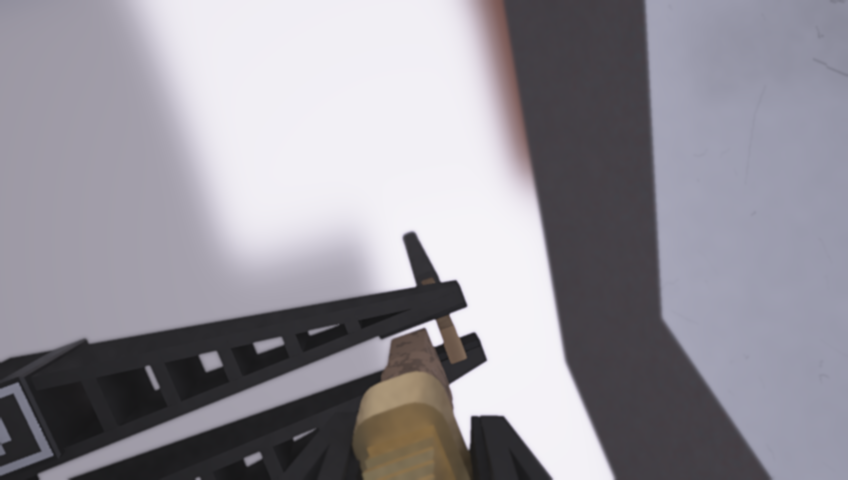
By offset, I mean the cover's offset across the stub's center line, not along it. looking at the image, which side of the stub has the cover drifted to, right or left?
left
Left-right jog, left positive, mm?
-7 mm
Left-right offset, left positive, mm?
7 mm
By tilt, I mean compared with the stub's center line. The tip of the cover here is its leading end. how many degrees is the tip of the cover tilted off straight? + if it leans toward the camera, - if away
+3°
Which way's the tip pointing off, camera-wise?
Toward the camera.
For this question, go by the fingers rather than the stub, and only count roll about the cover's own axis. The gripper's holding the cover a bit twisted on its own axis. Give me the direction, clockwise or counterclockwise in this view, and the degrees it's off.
Counterclockwise, 22°
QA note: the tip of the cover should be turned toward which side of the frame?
Left
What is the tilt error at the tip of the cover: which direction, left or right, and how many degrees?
Right, 5°
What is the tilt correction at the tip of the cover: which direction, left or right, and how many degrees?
Left, 5°
